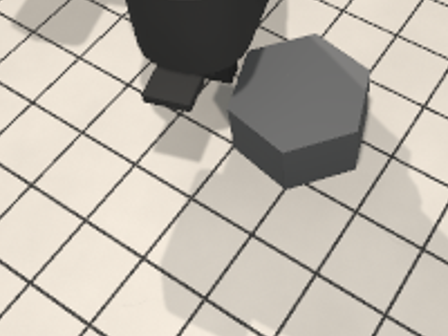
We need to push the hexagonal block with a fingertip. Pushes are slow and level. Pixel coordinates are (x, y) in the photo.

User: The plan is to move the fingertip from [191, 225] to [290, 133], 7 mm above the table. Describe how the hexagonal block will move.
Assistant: It slides along with almost no turn.
